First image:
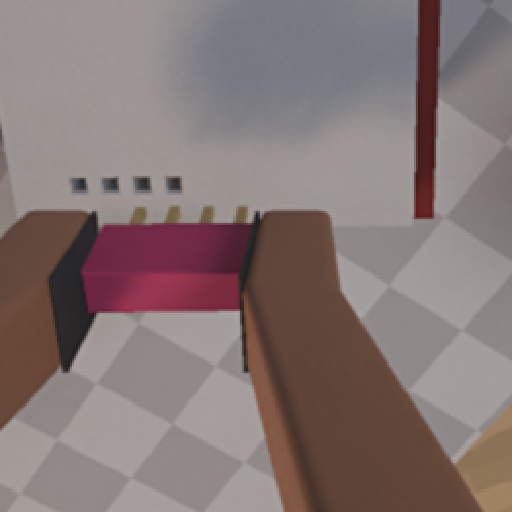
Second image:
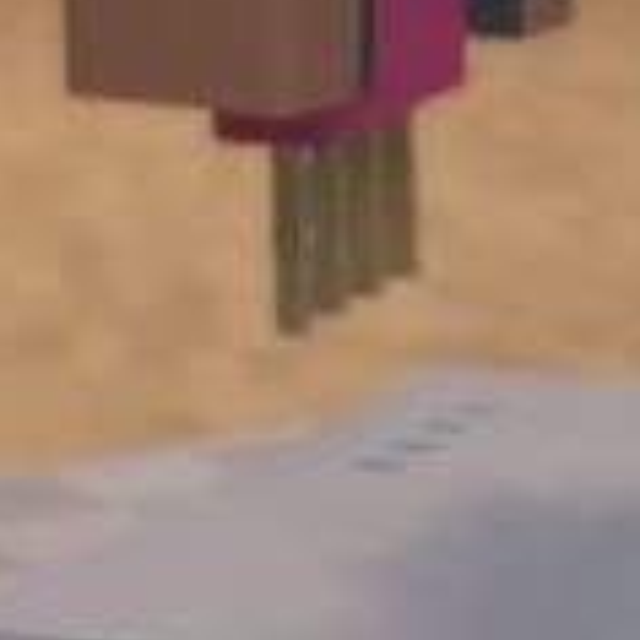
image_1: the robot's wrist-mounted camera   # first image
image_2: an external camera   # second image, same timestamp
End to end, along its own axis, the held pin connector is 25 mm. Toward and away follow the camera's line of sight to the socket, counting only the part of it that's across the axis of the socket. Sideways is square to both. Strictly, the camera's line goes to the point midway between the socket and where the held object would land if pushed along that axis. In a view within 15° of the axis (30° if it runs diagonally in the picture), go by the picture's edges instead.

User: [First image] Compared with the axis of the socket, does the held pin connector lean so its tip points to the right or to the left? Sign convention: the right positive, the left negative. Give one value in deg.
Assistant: -1
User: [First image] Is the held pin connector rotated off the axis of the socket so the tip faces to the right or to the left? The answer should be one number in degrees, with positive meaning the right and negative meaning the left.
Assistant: -1
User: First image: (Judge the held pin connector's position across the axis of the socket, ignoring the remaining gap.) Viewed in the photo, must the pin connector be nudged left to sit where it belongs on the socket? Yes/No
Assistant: Yes
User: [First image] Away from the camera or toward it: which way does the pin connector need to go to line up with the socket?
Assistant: away
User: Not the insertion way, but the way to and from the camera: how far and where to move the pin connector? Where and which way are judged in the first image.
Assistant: 6 mm farther from the camera
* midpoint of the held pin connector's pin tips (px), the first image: (192, 210)
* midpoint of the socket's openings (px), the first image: (125, 185)
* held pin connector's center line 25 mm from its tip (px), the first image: (166, 292)
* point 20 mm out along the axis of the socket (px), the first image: (95, 241)
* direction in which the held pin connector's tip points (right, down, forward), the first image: [-0.02, -0.47, 0.88]
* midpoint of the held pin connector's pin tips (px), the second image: (349, 304)
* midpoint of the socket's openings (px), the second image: (431, 435)
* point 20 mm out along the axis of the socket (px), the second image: (427, 92)
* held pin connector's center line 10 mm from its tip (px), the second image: (344, 124)
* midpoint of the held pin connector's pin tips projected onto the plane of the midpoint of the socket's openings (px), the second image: (352, 481)
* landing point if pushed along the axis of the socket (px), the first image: (201, 184)
